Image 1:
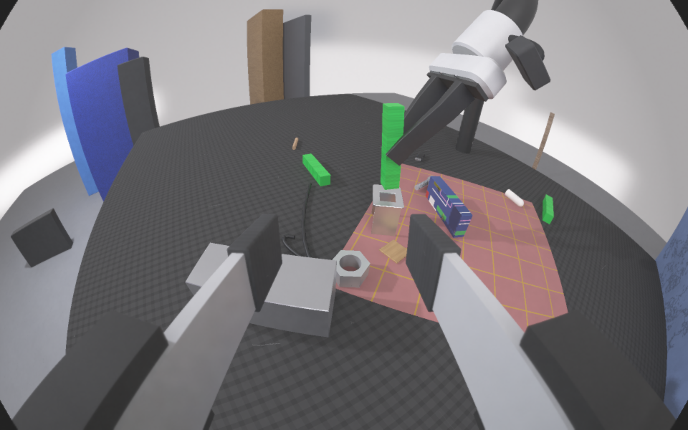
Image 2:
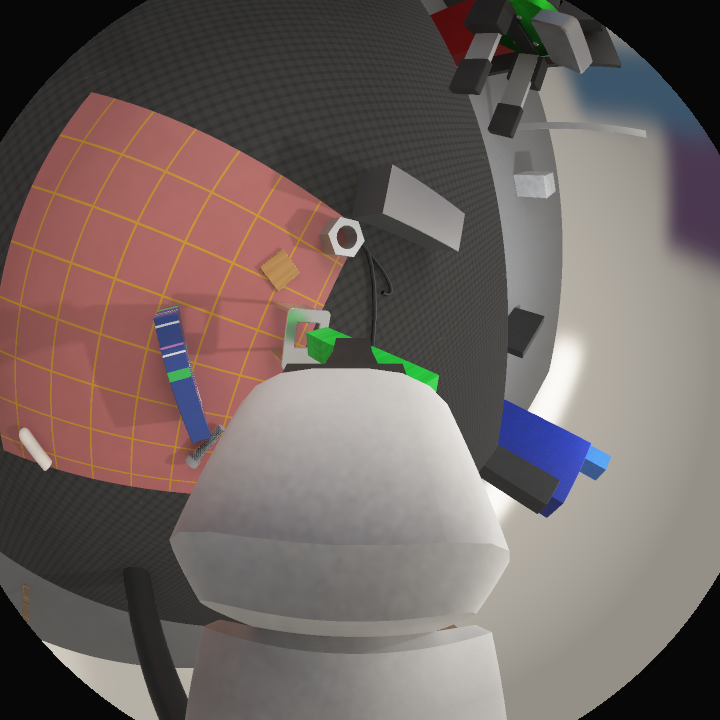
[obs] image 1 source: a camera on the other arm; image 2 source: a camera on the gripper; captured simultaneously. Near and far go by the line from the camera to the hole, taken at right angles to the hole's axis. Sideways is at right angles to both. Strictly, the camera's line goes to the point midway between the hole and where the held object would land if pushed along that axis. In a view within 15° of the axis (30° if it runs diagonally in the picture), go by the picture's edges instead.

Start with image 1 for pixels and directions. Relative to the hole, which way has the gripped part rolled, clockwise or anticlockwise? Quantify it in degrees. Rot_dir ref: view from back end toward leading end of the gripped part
Anticlockwise, 14°
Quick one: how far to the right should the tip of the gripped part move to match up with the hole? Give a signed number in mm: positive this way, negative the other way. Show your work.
Leading end at [389, 185], hole at [387, 196]
Gap along the axis ≈ 17.7 mm
Pushed straight in, it lands at [387, 196]
Its miss has a component of 0.1 px to the left
Scale that way ≈ 0.74 px/mm
Offset = 0.1 / 0.74 = 0.1 mm
Answer: 0.1
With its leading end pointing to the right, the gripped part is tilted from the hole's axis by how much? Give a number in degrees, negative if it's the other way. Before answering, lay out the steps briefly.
Leading end at [389, 185]
50 mm back along its center line: [391, 149]
If it were straight, that would be at [395, 150]
The difference has a component of 3.6 px to the left
At about 0.83 px/mm, that's 3.6 / 0.83 = 4.3 mm
Its back end leans asin(4.3 / 50) = 5° that way, so its leading end points to the right
Answer: 5
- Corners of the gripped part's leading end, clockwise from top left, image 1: [380, 182], [394, 181], [399, 188], [384, 189]
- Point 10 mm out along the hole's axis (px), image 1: [388, 190]
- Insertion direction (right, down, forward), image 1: [-0.05, 0.79, 0.61]
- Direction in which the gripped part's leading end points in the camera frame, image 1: [0.04, 0.80, 0.60]
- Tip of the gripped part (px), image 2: [317, 341]
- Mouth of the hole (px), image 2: [307, 335]
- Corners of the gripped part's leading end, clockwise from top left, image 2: [306, 332], [326, 327], [327, 348], [307, 355]
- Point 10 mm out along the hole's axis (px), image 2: [312, 338]
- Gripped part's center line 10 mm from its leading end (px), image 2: [324, 344]
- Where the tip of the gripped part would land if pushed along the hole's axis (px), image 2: [307, 335]
